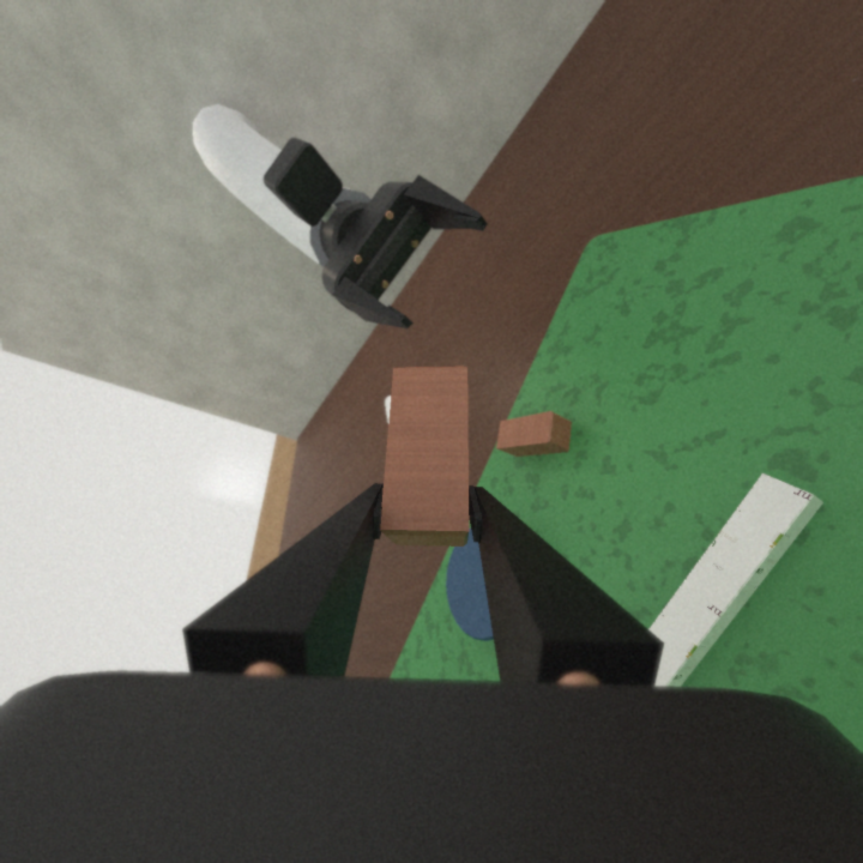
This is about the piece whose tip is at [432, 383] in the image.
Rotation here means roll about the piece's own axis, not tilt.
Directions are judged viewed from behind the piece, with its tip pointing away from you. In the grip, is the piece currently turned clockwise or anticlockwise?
Anticlockwise

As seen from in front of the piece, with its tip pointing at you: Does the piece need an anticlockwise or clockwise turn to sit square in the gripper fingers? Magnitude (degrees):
5 degrees anticlockwise
